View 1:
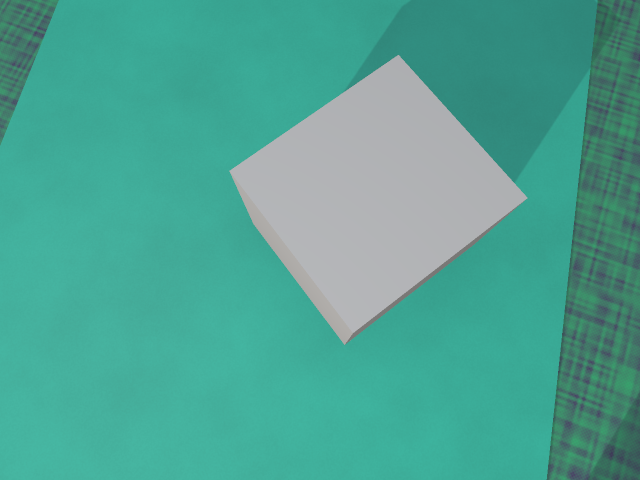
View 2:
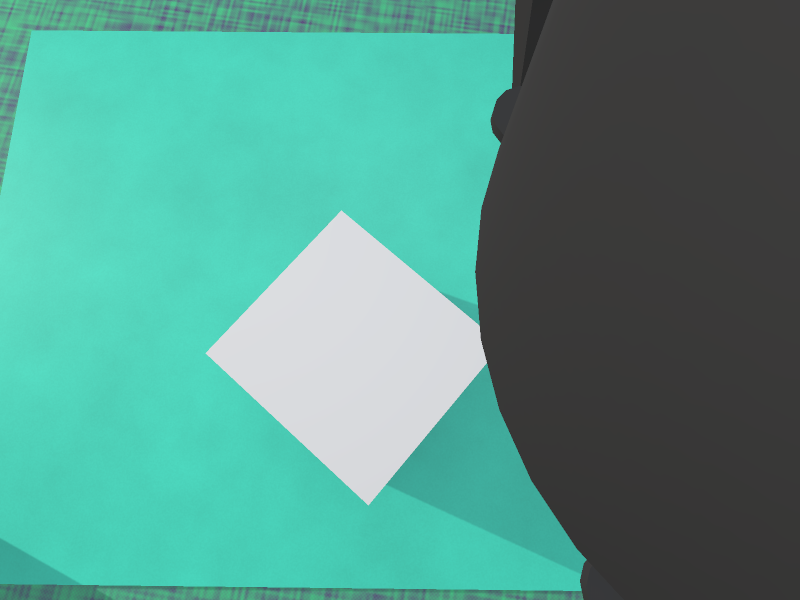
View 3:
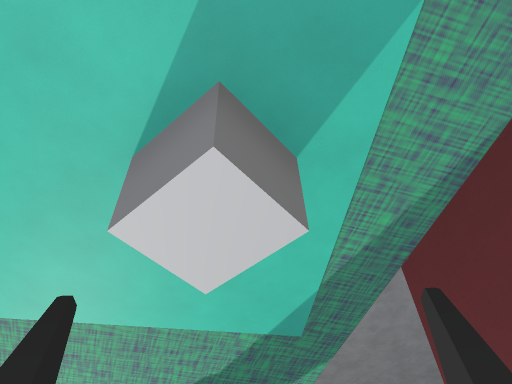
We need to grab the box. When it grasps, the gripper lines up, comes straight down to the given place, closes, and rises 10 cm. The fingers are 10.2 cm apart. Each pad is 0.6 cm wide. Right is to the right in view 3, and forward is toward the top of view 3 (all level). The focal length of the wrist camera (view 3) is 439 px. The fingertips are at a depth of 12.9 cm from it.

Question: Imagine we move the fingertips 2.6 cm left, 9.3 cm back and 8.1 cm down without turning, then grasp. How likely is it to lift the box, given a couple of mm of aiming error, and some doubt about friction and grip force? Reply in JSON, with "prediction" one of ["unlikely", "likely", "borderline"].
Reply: {"prediction": "unlikely"}

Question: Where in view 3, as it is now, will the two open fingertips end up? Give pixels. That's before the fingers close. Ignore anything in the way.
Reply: (114, 284) and (293, 280)
